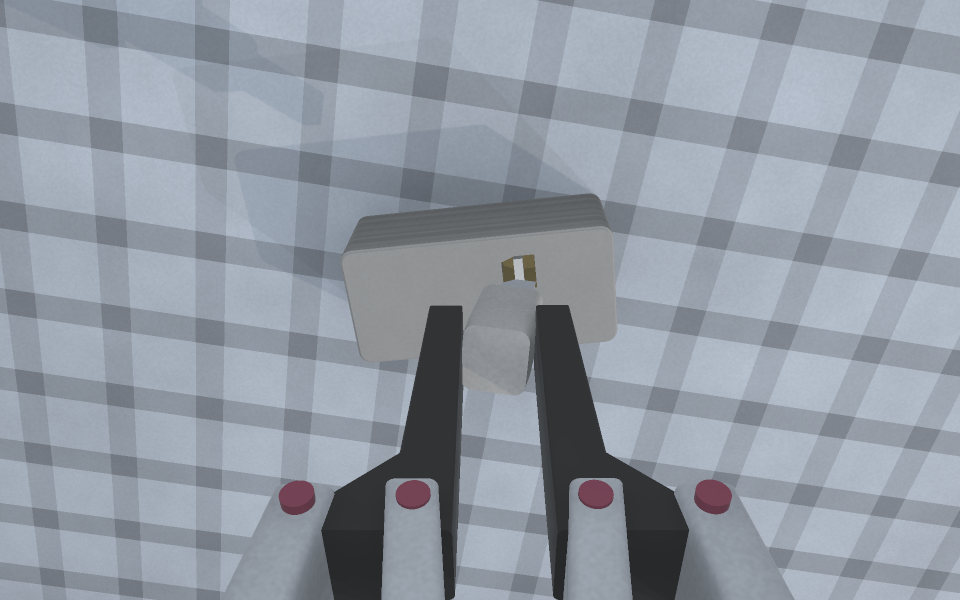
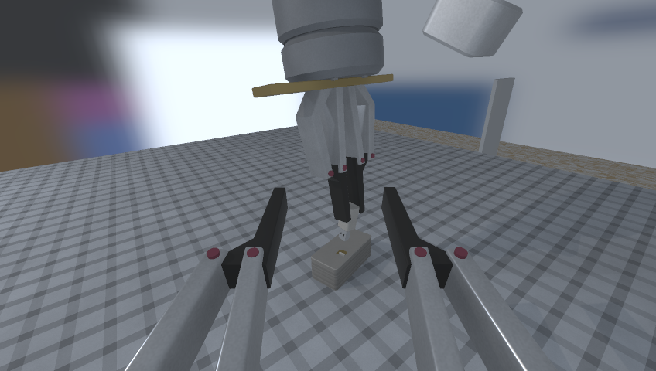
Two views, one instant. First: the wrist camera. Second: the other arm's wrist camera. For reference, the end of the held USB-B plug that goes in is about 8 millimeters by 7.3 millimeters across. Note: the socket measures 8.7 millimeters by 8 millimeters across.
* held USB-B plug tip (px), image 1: (517, 296)
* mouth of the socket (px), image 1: (519, 272)
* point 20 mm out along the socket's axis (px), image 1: (521, 310)
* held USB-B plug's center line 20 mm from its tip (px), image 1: (505, 331)
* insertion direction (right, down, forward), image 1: [0.02, -0.44, 0.90]
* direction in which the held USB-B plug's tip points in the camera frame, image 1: [0.16, -0.34, 0.93]
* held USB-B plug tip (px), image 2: (344, 238)
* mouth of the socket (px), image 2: (342, 252)
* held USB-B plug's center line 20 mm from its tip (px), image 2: (347, 219)
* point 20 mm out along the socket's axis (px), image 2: (342, 235)
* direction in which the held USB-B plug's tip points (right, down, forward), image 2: [-0.15, 0.92, 0.37]
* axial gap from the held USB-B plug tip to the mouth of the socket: 17.1 mm
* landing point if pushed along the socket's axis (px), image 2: (344, 253)
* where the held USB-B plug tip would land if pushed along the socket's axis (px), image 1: (515, 265)

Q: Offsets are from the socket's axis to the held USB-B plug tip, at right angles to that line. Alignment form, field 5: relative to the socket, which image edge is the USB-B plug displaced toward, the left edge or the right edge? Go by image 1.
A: Left edge

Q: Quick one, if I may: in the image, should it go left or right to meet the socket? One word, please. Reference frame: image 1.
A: right

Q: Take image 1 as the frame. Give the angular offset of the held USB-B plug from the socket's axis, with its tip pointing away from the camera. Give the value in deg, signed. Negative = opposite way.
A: 6

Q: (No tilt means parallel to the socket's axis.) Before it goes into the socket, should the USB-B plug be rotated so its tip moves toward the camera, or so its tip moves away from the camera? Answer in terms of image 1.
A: It should be rotated so its tip moves toward the camera.

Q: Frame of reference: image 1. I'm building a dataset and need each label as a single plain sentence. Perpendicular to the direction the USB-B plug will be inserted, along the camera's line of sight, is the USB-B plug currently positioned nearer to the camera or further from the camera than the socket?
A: It is positioned nearer to the camera.

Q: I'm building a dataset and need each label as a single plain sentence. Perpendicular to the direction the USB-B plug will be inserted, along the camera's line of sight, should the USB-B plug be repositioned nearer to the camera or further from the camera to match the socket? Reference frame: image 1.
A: It should be repositioned further from the camera.

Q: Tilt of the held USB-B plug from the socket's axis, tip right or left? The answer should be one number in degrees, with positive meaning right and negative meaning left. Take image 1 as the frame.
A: 8

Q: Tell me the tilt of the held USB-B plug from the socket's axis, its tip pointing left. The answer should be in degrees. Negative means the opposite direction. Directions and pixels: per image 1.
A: -8

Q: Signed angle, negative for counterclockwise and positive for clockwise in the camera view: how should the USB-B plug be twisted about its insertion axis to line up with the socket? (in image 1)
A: -10°

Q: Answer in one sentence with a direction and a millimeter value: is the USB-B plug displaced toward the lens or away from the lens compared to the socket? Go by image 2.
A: It is displaced 0.6 mm toward the lens.

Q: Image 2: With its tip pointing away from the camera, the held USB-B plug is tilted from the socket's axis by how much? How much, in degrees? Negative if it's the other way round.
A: -2

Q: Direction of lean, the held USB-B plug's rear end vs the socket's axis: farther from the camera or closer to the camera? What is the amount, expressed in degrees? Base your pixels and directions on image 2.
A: 2 degrees farther
